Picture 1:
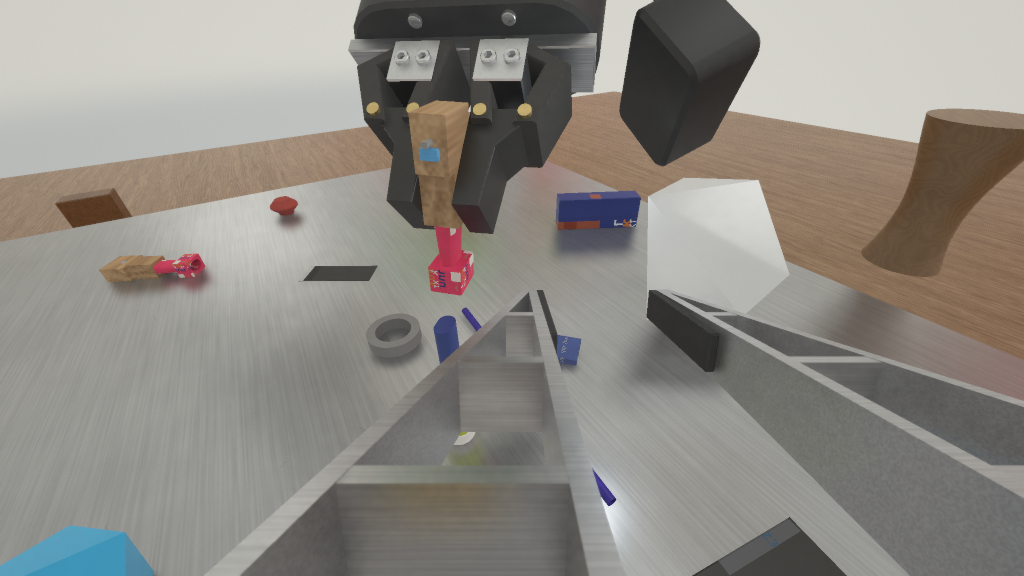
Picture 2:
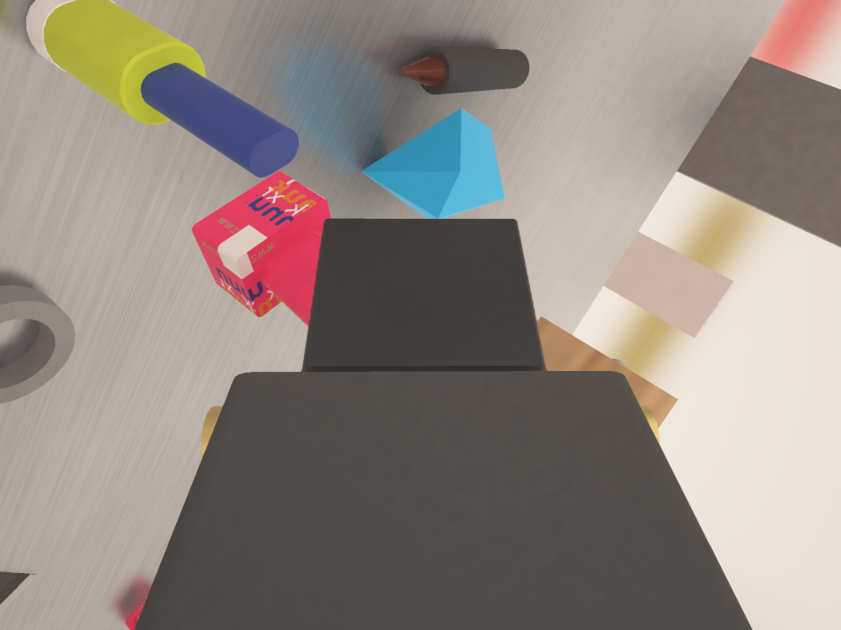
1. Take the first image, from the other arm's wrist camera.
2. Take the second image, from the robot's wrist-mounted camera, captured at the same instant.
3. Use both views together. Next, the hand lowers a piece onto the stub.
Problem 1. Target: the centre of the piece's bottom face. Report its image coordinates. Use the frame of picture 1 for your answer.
(453, 282)
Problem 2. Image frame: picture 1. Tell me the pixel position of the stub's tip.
(444, 324)
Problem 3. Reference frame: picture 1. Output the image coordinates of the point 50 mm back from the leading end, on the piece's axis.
(443, 158)
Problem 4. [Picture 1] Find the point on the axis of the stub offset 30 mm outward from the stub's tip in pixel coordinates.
(434, 258)
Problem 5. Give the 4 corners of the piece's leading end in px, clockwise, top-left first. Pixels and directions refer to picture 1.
(445, 269), (474, 273), (461, 296), (429, 291)
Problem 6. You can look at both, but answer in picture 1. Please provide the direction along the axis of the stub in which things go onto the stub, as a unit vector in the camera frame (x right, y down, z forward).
[0.02, 0.81, 0.58]
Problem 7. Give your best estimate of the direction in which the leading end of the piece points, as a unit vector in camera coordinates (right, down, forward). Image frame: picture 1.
[-0.02, 0.82, 0.58]
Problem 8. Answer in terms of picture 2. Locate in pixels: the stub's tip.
(275, 153)
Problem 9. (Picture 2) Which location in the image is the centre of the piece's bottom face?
(248, 227)
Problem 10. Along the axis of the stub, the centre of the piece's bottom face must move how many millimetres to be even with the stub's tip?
10 mm
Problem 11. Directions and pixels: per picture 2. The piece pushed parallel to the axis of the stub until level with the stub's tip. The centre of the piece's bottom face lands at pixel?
(208, 199)
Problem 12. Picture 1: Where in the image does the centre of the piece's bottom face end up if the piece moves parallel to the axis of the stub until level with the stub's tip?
(455, 302)
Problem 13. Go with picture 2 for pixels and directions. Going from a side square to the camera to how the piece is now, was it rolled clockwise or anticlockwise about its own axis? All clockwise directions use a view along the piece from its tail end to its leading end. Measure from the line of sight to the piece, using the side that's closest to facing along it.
clockwise
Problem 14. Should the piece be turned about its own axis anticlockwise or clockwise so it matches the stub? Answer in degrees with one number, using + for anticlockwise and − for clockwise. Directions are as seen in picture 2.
-3
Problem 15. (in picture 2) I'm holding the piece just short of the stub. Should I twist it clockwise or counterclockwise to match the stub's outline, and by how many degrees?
Clockwise, 3 degrees.
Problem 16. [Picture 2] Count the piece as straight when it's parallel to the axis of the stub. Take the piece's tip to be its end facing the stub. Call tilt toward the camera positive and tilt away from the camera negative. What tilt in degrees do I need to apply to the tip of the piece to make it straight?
+3°
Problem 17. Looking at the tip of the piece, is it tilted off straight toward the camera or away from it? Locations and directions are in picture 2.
Away
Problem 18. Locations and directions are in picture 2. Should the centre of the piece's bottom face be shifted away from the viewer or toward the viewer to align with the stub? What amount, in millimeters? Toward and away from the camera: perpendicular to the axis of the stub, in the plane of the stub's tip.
away, 7 mm
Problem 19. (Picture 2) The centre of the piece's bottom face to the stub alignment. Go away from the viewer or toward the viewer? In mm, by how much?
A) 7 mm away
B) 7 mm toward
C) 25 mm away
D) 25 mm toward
A
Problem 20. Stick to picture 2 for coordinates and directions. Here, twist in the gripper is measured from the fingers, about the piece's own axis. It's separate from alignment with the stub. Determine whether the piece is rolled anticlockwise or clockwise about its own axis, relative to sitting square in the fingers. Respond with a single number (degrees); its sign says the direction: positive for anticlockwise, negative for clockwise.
0
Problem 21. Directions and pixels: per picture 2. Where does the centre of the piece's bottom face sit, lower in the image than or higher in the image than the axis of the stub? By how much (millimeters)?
lower, 13 mm
